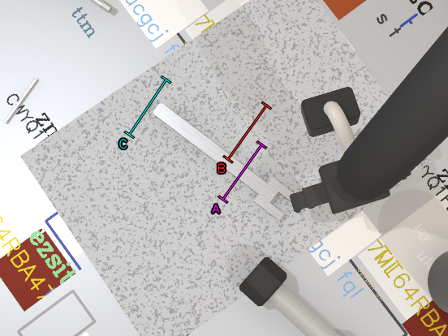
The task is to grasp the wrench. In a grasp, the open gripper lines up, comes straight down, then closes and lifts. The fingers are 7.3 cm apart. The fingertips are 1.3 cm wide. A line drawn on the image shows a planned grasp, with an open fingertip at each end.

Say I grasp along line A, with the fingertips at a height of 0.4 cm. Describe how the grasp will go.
It's held firmly, and lifts cleanly.
